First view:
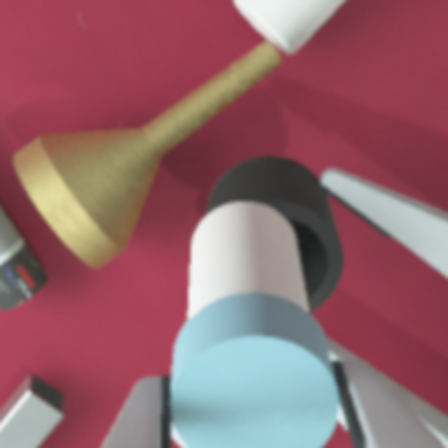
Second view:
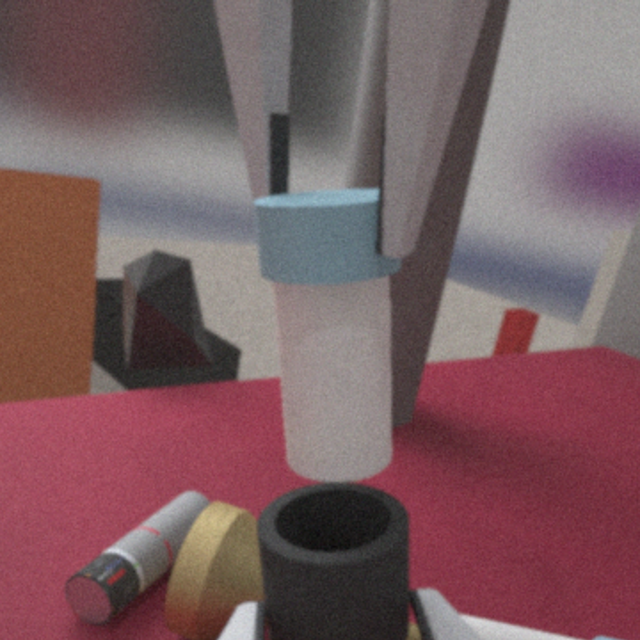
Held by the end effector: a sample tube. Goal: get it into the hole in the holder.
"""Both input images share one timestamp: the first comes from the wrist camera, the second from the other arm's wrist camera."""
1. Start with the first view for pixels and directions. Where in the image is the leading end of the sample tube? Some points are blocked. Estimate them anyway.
[244, 247]

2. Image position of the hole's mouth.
[274, 264]

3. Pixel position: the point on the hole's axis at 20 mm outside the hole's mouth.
[280, 306]

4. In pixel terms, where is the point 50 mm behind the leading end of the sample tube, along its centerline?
[252, 371]

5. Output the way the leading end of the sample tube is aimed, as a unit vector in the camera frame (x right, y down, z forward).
[0.01, -0.41, 0.91]

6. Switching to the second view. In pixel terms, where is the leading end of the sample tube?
[339, 460]

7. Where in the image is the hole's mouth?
[332, 518]

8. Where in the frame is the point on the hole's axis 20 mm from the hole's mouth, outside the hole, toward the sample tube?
[328, 440]

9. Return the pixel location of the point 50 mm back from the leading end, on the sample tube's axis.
[329, 250]

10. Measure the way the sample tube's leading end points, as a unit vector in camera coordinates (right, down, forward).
[0.05, 0.91, 0.41]

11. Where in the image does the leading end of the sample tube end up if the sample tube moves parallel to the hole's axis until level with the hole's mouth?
[341, 491]

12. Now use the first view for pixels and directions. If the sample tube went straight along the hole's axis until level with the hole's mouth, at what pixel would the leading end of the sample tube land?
[243, 230]

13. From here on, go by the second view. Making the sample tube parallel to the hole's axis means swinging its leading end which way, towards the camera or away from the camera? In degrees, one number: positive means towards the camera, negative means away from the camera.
0

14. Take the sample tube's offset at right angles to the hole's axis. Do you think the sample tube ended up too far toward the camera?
No

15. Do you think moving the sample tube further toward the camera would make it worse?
No

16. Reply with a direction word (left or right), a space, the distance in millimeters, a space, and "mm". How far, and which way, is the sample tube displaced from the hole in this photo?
right 2.3 mm

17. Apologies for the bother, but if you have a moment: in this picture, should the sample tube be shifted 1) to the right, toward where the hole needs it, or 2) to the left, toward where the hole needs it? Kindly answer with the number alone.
2
